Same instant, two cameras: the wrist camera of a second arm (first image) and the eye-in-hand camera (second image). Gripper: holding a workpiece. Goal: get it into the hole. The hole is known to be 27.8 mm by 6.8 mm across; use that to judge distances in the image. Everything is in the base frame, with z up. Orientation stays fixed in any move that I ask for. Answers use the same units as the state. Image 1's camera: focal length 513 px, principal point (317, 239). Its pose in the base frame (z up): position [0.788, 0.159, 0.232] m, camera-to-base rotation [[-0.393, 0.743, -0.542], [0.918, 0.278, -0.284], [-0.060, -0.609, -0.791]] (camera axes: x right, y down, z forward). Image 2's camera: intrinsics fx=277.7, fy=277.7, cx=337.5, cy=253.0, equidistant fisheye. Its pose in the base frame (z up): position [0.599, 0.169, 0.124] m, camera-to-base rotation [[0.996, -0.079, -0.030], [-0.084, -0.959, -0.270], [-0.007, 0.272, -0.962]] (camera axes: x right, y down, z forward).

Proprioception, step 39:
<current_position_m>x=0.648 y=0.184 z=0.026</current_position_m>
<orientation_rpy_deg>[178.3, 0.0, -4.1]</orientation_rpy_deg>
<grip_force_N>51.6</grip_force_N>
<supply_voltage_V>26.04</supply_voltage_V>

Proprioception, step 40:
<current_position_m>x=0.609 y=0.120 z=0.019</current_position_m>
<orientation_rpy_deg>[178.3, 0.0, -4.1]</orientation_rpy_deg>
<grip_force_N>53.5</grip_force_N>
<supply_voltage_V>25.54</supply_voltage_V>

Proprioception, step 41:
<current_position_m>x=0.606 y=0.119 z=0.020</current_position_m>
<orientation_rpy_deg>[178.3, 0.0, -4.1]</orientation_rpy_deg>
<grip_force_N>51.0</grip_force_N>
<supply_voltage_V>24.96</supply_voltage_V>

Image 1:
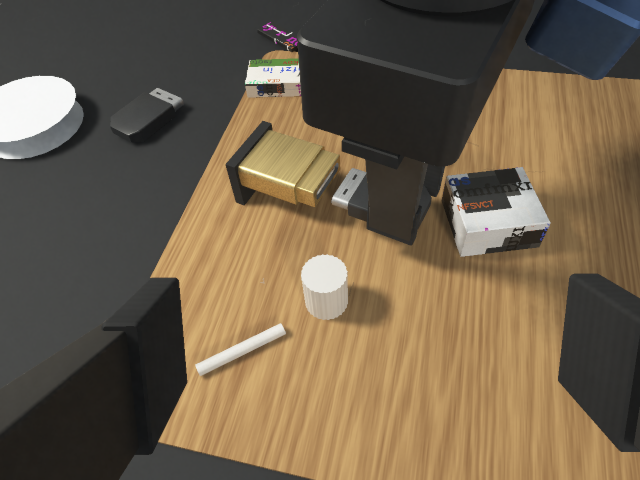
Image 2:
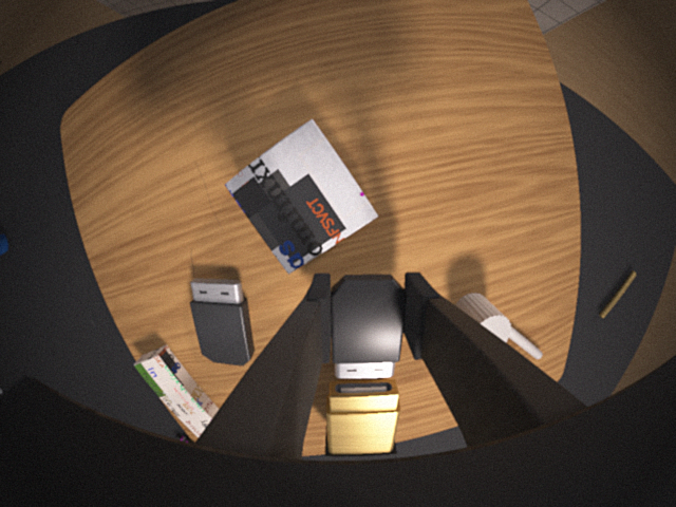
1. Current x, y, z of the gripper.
x=0.606 y=0.119 z=0.020
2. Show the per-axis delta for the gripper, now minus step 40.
x=-0.003 y=-0.001 z=0.001
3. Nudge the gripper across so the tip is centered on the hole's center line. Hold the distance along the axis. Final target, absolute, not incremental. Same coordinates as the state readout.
x=0.606 y=0.119 z=0.020
